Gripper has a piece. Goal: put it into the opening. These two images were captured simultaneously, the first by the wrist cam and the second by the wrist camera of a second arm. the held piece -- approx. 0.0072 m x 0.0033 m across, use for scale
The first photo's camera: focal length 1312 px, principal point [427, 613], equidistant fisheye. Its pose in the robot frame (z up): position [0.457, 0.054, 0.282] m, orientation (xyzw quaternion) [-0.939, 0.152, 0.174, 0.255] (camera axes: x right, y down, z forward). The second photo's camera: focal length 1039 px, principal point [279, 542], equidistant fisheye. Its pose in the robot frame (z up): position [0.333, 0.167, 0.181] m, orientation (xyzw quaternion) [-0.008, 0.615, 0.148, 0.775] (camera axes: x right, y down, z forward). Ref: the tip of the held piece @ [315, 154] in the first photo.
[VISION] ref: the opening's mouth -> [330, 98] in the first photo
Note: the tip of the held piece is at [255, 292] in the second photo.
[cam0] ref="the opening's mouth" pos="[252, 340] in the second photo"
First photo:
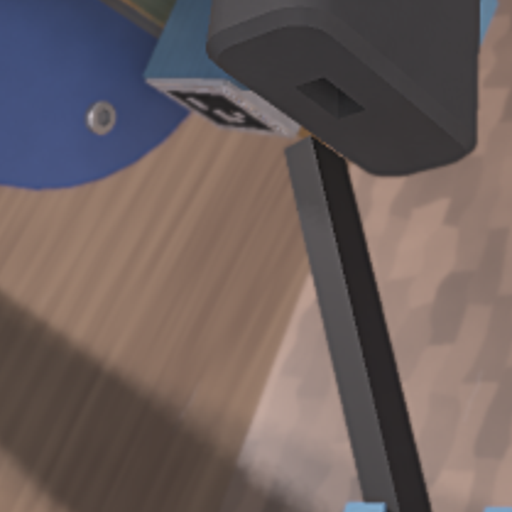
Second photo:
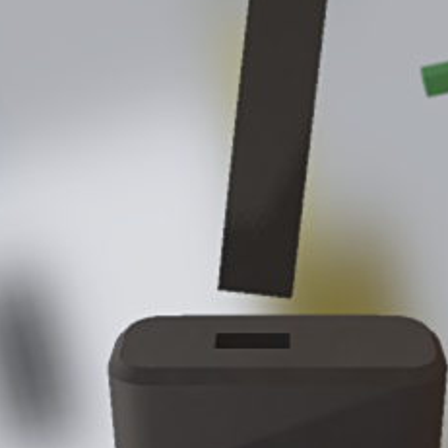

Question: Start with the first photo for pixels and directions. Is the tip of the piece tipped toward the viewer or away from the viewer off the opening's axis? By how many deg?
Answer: away, 3°

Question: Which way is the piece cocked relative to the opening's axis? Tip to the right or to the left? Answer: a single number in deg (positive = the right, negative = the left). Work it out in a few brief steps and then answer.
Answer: Tip at [315, 154]
30 mm back along its center line: [378, 421]
If it were straight, that would be at [296, 432]
The difference has a component of 81.0 px to the right
At about 10.59 px/mm, that's 81.0 / 10.59 = 7.6 mm
Its rear end leans asin(7.6 / 30) = 15° that way, so its tip points to the left
=> -15

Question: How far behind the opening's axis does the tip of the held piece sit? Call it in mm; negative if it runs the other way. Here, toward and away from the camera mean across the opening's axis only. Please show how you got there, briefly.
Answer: The first photo: tip at [315, 154], opening at [330, 98]
The second photo: tip at [255, 292], opening at [252, 340]
Let g be the gap along the axis, d the offset away from the first photo's camera, and s the offset to the right in the first photo
s ≈ -1.1 mm
In the first photo it looks 5.9 mm out along the axis: 0.85 g + 0.52 d = 5.9
In the second photo it looks 4.7 mm out along the axis: 0.91 g - 0.26 d + 0.32 s = 4.7
Solving: g = 6.0 mm, d = 1.5 mm
=> +1.5

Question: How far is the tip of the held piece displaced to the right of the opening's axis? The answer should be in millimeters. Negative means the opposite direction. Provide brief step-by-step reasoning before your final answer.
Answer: Tip at [315, 154], opening at [330, 98]
Gap along the axis ≈ 6.0 mm
Pushed straight in, it lands at [319, 104]
Its miss has a component of 10.9 px to the left
Scale that way ≈ 9.68 px/mm
Offset = 10.9 / 9.68 = 1.1 mm
=> -1.1

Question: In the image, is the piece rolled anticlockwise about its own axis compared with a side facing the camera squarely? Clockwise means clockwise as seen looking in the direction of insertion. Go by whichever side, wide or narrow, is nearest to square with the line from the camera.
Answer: yes
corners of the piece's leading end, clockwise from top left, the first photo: [283, 148], [310, 134], [346, 159], [319, 172]
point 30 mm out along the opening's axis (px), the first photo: [312, 368]
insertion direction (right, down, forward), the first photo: [0.03, -0.99, 0.16]
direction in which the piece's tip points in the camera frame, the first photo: [-0.23, -0.96, 0.18]
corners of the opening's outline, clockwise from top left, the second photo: [216, 333], [289, 333], [289, 348], [214, 348]
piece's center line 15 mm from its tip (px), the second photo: [272, 139]
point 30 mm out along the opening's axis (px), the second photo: [248, 44]
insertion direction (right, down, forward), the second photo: [0.00, 0.81, 0.58]
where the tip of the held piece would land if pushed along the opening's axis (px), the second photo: [256, 348]

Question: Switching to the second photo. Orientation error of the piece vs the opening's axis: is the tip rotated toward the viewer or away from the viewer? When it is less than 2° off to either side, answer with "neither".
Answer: toward

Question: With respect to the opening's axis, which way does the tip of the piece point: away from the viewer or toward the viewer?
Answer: toward
